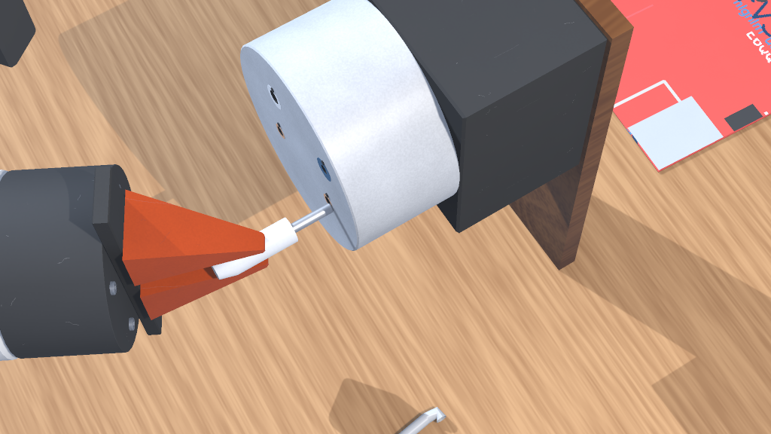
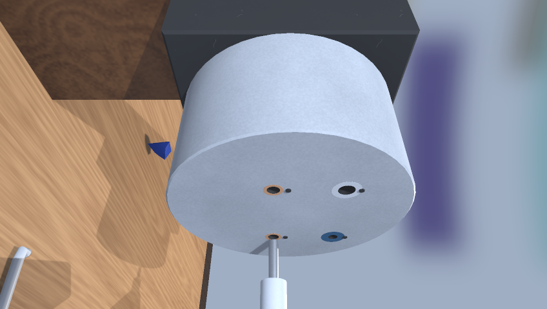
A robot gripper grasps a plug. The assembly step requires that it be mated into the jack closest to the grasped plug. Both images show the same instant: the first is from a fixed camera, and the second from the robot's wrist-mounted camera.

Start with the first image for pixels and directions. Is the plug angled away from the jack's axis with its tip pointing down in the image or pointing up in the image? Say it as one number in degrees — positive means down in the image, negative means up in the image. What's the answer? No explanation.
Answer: 0
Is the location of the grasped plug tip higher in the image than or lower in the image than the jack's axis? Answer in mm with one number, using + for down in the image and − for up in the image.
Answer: 2.5
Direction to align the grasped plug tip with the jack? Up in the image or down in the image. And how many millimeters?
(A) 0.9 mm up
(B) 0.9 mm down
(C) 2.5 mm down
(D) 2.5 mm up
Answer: D
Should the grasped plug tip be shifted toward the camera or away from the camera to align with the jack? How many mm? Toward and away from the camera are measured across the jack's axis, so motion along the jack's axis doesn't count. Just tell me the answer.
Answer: away, 1.3 mm
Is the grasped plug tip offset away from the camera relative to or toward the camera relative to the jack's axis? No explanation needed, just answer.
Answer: toward
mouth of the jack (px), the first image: (328, 201)
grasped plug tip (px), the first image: (331, 206)
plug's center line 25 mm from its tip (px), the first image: (275, 238)
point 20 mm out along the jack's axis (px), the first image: (283, 226)
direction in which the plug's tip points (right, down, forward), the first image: [0.85, -0.48, 0.22]
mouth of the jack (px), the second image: (273, 236)
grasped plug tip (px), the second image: (273, 240)
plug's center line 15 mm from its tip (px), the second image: (273, 274)
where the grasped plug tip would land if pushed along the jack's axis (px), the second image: (273, 239)
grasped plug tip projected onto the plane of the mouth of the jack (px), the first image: (332, 206)
